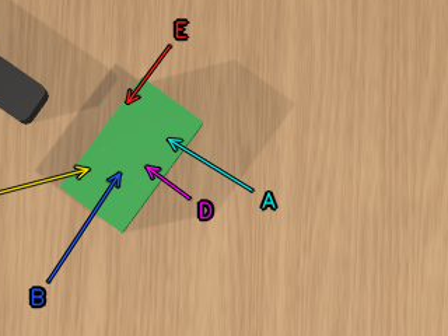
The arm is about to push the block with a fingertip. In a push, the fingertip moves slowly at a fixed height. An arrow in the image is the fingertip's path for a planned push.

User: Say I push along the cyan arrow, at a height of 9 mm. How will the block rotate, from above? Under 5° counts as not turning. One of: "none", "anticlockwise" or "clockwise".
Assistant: anticlockwise
